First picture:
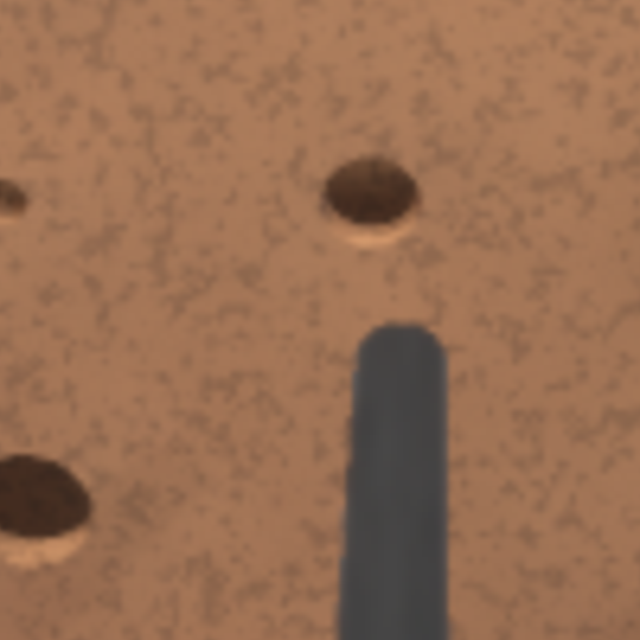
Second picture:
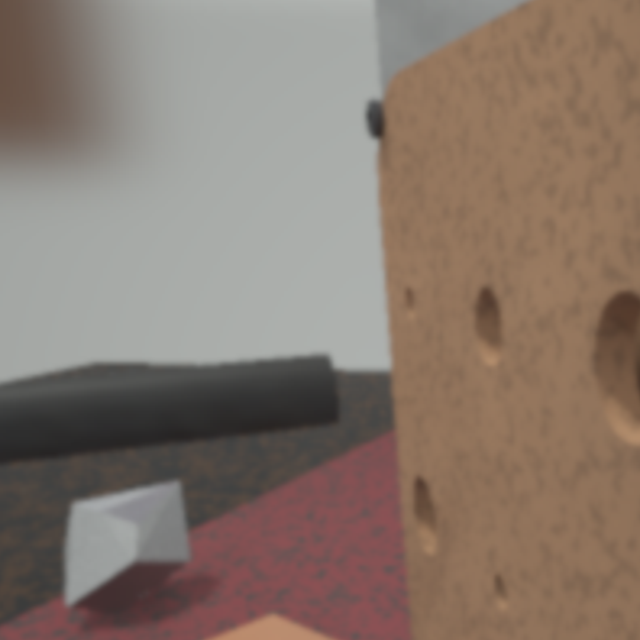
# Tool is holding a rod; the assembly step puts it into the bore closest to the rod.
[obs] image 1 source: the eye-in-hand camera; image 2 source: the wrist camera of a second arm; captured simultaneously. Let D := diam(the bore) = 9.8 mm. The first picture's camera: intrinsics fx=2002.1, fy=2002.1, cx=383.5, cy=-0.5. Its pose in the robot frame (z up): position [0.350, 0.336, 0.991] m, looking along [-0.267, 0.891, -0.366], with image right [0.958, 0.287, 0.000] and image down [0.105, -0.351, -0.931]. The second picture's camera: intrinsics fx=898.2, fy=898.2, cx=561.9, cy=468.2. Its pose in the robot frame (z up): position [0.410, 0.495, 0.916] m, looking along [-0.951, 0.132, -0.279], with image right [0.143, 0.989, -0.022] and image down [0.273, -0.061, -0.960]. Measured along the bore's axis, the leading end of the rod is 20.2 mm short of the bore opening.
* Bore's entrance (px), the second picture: [488, 326]
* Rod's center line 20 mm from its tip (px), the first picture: [396, 498]
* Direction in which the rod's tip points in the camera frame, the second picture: [0.92, -0.14, 0.38]
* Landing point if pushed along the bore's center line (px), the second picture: [498, 372]
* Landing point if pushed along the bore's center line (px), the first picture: [399, 251]
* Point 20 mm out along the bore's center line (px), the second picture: [325, 339]
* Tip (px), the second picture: [332, 389]
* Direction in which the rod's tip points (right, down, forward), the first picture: [0.02, -0.37, 0.93]
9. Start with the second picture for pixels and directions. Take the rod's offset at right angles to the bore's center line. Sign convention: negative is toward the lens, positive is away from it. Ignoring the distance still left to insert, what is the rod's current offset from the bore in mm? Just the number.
-1.9
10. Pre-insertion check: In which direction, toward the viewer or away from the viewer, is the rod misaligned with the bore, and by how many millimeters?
Toward the viewer, 1.9 mm
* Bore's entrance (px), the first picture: [370, 202]
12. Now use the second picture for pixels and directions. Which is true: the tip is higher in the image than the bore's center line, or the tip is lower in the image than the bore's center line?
Lower
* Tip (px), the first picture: [400, 361]
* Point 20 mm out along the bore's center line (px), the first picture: [369, 307]
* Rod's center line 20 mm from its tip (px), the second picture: [140, 409]
